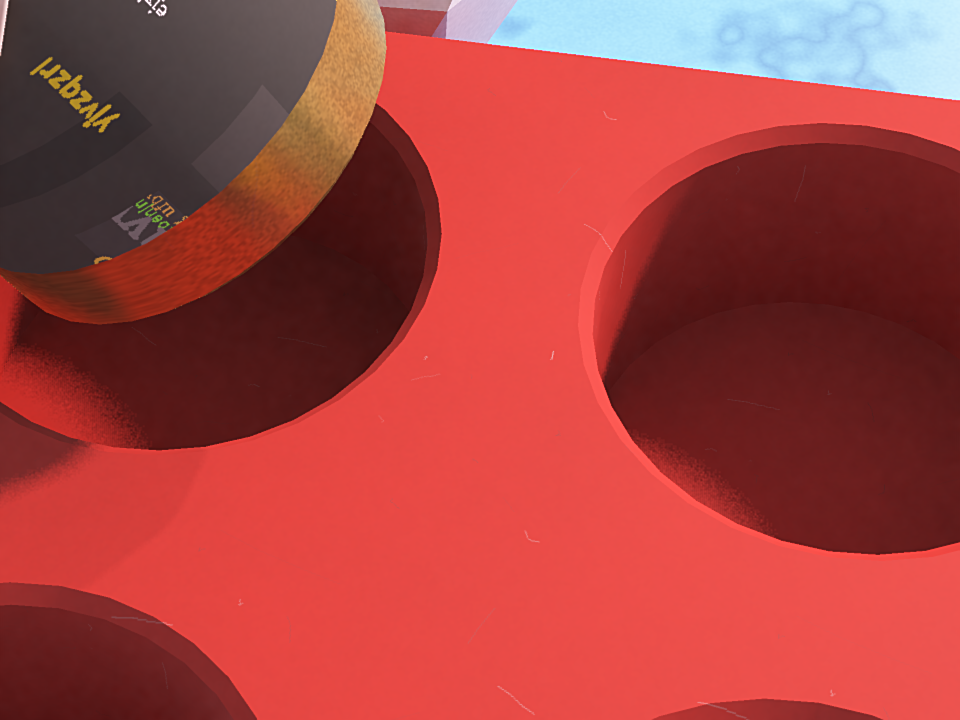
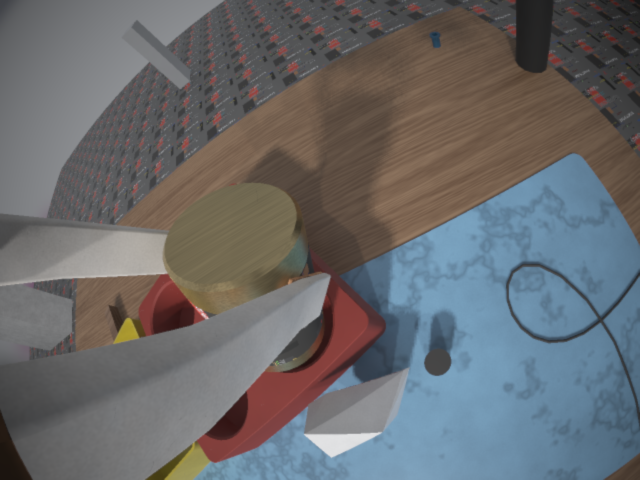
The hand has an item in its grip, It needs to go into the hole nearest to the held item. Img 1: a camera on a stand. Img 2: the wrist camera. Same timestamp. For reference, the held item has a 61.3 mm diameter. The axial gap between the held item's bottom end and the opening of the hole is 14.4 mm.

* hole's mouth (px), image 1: (180, 235)
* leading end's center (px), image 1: (194, 136)
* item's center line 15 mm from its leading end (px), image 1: (127, 66)
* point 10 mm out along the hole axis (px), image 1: (170, 187)
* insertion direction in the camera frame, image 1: [0.01, 0.58, 0.81]
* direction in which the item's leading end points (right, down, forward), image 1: [0.47, 0.51, 0.72]
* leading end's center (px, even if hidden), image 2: (277, 328)
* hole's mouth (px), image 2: (286, 321)
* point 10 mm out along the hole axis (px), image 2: (278, 319)
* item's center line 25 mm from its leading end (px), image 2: (267, 308)
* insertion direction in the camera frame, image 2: [0.43, 0.32, 0.85]
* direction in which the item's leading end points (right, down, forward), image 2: [0.13, 0.67, 0.73]
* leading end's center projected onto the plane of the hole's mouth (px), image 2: (288, 329)
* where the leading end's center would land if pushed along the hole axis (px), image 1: (208, 206)
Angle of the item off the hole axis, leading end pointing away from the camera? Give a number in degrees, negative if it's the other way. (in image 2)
+14
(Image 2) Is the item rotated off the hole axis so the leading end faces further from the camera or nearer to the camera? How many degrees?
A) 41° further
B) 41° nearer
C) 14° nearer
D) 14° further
D
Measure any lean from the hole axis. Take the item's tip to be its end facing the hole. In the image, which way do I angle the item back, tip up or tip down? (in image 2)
Tip up
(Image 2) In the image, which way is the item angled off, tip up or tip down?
Tip down
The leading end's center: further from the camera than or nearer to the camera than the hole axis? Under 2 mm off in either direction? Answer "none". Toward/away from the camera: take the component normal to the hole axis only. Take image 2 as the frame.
nearer
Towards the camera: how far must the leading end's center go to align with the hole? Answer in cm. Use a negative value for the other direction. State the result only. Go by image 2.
-0.29
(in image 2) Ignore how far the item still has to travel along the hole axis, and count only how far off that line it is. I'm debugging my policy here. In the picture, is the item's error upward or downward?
Downward
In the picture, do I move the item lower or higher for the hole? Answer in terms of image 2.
Move it higher in the picture.
